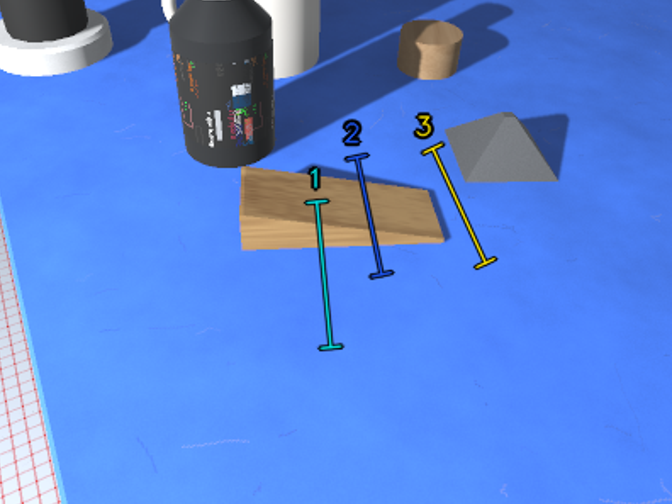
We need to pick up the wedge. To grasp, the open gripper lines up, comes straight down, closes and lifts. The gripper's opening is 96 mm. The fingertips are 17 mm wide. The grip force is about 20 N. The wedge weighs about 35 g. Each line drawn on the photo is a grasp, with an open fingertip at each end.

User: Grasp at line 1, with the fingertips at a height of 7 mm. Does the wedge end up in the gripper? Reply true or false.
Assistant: false
